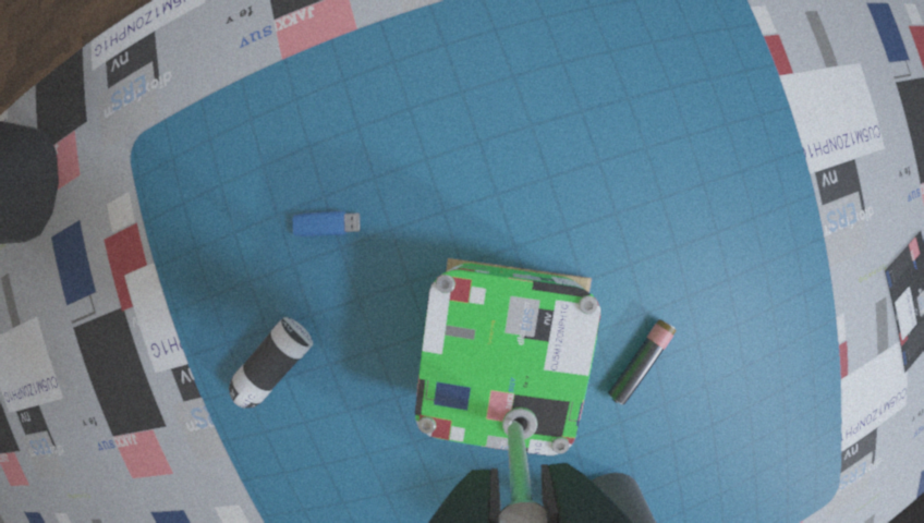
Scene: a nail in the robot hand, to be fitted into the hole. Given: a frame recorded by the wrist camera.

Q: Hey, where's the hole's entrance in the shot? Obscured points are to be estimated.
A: (519, 425)
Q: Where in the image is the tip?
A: (514, 421)
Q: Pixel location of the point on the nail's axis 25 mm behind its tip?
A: (517, 449)
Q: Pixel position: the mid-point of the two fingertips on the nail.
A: (520, 483)
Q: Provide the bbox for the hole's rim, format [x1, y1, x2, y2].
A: [511, 417, 528, 432]
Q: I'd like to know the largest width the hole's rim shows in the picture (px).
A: 17
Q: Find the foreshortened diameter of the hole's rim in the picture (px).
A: 15
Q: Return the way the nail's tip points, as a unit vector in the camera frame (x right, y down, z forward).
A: [0.07, -0.03, 1.00]
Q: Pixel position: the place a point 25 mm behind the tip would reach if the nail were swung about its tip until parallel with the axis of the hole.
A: (514, 451)
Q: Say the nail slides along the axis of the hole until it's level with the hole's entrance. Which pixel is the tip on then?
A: (514, 421)
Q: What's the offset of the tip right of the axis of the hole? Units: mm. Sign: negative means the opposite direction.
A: -2.0
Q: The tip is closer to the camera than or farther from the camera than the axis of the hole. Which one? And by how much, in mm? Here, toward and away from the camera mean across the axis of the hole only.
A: 1.6 mm closer
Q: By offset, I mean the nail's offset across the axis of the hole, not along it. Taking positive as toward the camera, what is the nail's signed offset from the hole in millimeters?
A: +1.6 mm
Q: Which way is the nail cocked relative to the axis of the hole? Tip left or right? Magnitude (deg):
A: 2° left
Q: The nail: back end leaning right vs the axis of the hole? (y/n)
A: Yes
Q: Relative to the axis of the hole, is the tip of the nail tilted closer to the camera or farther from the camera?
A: Farther
